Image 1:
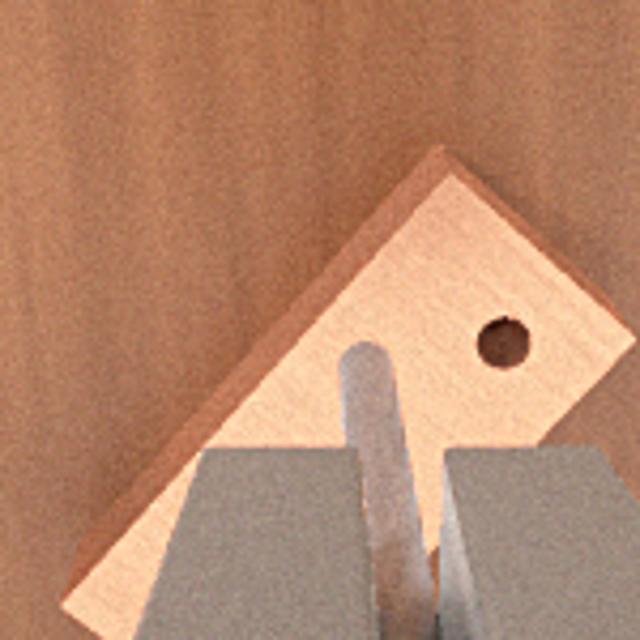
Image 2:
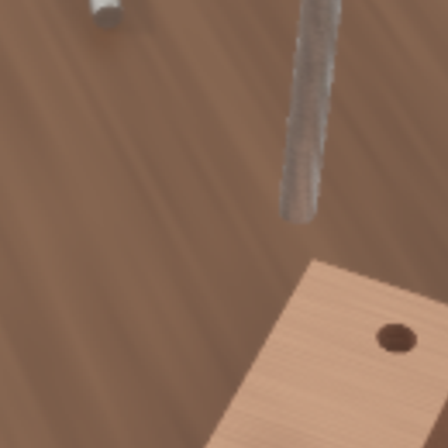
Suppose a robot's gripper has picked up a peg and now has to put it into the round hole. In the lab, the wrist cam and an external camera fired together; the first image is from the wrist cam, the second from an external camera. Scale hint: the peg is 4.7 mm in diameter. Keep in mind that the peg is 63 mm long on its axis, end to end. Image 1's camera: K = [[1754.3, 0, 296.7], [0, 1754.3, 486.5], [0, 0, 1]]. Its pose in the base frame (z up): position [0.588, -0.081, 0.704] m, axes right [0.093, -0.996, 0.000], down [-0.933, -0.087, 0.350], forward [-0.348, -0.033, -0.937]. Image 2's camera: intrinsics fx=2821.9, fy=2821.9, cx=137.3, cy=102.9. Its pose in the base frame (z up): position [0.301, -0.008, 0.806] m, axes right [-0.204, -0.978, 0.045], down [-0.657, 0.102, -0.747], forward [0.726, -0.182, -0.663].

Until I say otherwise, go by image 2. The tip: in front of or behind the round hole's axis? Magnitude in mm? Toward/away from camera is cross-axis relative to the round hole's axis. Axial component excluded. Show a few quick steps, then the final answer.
Image 2: tip at (297, 211), round hole at (396, 338)
Image 1: tip at (365, 368), round hole at (504, 343)
Let g be the gap along the axis, d the offset away from image 2's camera, and s the offset to the right in image 2
s ≈ -14.8 mm
In image 2 it looks 13.9 mm out along the axis: 0.7 g + 0.72 d + 0.02 s = 13.9
In image 1 it looks -2.5 mm out along the axis: 0.29 g - 0.63 d + 0.72 s = -2.5
Solving: g = 22.8 mm, d = -2.5 mm
Answer: In front, 2.5 mm
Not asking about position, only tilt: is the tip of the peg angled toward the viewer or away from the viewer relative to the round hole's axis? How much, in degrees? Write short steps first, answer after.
If it were straight, the peg would be seen about 47° from end-on
It's seen about 47° from end-on
Its back end leans 47 - 47 = 0°
Answer: 0°
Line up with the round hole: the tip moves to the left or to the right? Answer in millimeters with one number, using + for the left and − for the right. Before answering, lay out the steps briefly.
Tip at (297, 211), round hole at (396, 338)
Gap along the axis ≈ 22.7 mm
Pushed straight in, it lands at (283, 335)
Its miss has a component of 113.0 px to the left
Scale that way ≈ 7.62 px/mm
Offset = 113.0 / 7.62 = 14.8 mm
Answer: -14.8
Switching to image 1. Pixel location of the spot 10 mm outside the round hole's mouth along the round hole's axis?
(516, 373)
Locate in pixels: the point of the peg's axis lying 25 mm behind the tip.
(378, 468)
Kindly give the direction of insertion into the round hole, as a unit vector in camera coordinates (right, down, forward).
[0.00, -0.35, 0.94]
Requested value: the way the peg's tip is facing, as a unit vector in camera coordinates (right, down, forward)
[0.00, -0.35, 0.94]
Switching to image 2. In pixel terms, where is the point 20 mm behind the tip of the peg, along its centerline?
(310, 92)
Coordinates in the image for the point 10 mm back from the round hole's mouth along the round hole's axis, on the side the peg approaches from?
(404, 284)
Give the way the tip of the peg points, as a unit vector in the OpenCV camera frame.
[-0.05, 0.75, 0.66]
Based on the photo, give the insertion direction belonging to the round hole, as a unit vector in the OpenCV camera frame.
[-0.05, 0.75, 0.66]
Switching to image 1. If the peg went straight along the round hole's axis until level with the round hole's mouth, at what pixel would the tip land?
(357, 300)
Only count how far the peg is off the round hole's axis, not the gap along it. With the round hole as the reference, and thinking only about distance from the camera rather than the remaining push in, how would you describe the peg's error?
Closer to the camera than the target
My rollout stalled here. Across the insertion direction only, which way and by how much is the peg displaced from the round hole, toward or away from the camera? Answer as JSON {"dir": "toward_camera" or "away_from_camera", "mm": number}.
{"dir": "toward_camera", "mm": 8.1}
